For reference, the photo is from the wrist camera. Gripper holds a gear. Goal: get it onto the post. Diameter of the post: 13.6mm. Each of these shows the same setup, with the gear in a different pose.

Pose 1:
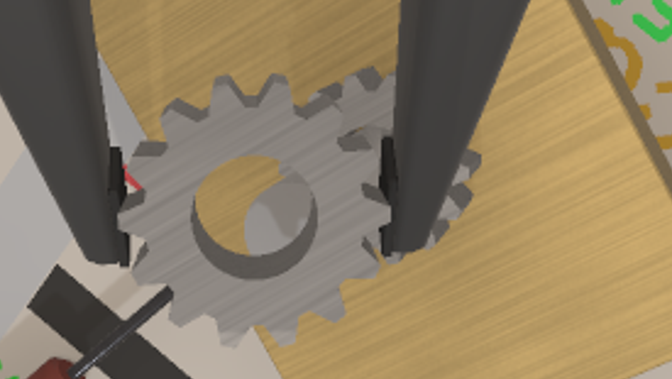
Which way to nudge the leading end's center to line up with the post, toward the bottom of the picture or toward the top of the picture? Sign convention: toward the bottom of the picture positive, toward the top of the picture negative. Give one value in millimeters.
5.8
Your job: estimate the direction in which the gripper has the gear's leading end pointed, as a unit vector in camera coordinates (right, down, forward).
[-0.02, -0.22, 0.97]
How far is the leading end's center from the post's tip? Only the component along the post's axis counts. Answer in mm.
6.5 mm

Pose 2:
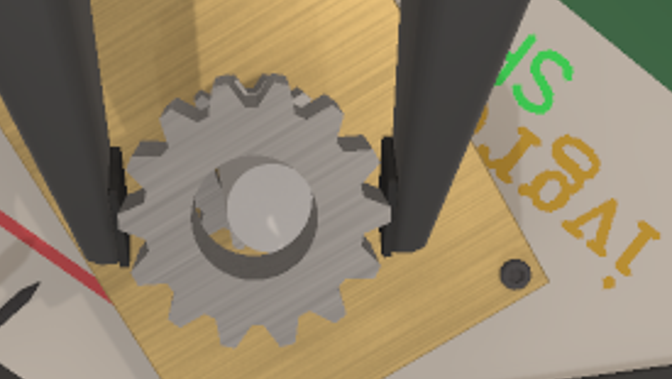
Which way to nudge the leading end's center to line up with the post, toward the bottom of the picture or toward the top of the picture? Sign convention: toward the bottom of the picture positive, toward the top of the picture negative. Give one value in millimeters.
6.5
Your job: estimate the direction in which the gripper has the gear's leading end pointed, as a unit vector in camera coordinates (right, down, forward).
[-0.02, -0.22, 0.97]
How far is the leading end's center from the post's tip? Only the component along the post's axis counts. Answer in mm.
Hard to tell from nearly end-on: about 12 to 33 mm. A side view would help.

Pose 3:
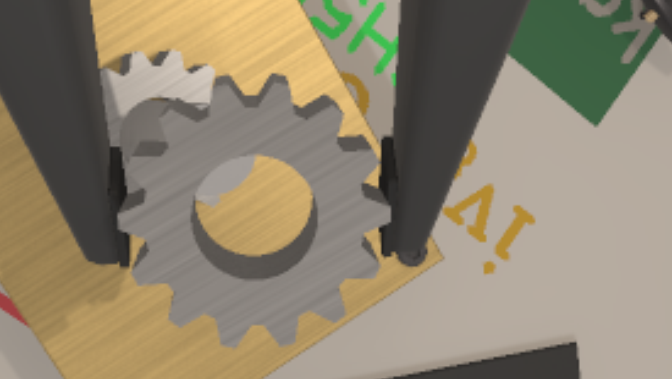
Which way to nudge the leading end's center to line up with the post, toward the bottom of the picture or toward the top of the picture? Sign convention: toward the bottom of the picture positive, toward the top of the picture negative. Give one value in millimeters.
-4.9
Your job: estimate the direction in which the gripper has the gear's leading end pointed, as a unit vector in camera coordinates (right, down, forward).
[-0.02, -0.22, 0.97]
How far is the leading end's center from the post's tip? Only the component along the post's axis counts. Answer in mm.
Hard to tell from nearly end-on: about 11 to 31 mm. A side view would help.

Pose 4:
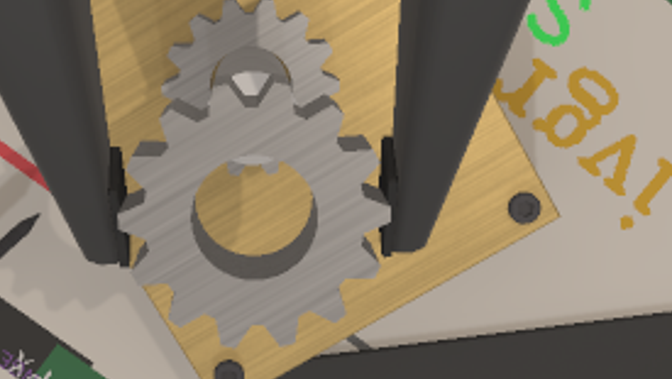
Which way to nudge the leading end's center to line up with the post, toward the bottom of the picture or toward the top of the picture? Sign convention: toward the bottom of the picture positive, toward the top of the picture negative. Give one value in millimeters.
-7.1
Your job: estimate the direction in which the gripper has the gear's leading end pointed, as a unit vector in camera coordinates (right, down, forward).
[-0.02, -0.22, 0.97]
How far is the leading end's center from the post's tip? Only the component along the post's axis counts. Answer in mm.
Hard to tell from nearly end-on: about 9 to 29 mm. A side view would help.

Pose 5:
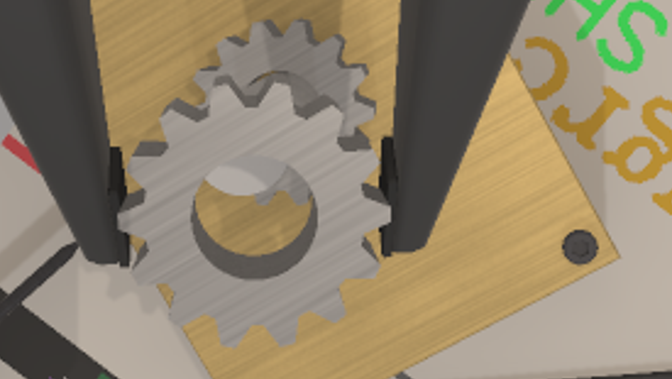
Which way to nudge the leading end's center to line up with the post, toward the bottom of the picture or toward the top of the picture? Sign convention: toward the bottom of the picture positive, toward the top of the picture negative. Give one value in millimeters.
-4.9
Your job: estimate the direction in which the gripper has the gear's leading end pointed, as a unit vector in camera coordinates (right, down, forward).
[-0.02, -0.22, 0.97]
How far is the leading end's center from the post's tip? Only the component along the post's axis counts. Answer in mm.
Hard to tell from nearly end-on: about 0 to 17 mm. A side view would help.

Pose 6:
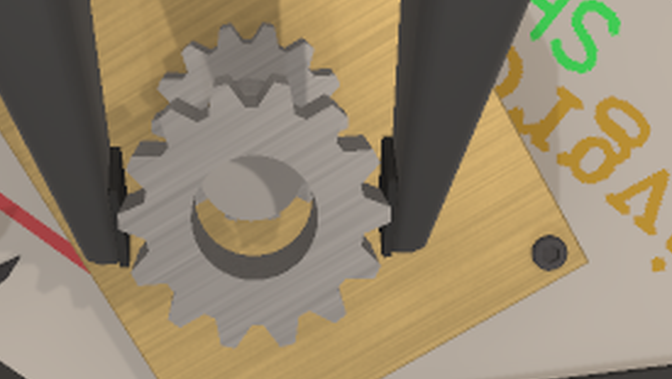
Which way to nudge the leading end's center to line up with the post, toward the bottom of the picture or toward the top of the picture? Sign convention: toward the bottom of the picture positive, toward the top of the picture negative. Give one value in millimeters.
-3.5
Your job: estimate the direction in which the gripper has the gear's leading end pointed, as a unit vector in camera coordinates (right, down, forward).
[-0.02, -0.22, 0.97]
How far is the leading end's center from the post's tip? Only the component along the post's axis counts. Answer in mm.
Hard to tell from nearly end-on: about 0 to 5 mm. A side view would help.

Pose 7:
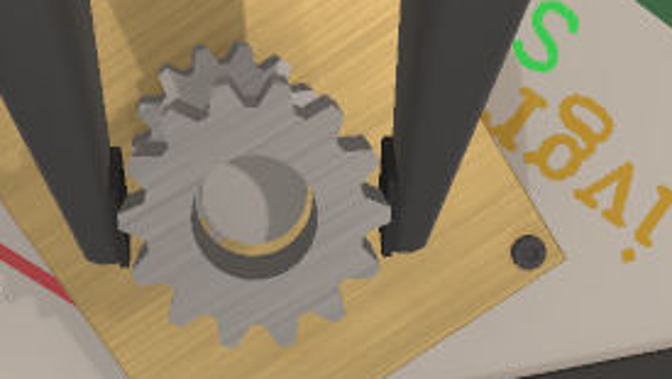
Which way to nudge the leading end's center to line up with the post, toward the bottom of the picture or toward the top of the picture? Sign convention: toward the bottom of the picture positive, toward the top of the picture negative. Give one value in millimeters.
-0.5
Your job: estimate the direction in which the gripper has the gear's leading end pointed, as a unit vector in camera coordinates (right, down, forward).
[-0.02, -0.22, 0.97]
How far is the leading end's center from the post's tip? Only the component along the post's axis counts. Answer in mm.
Hard to tell from nearly end-on: about 0 to 4 mm. A side view would help.

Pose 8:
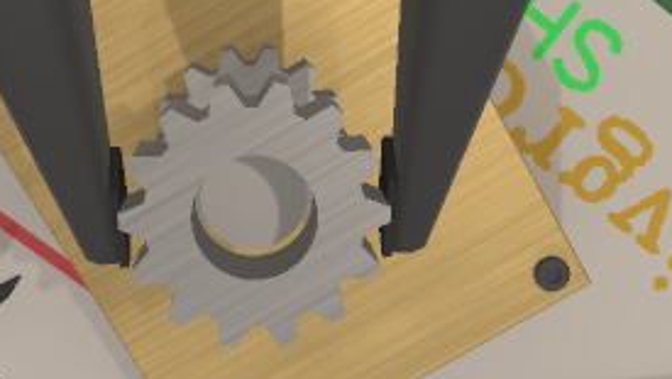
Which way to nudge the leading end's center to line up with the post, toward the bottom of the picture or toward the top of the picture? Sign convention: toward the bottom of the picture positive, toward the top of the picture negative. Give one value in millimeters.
0.0
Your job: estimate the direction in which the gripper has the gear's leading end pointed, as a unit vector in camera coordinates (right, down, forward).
[-0.02, -0.22, 0.97]
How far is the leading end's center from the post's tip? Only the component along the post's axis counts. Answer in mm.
Hard to tell from nearly end-on: about 0 to 3 mm. A side view would help.
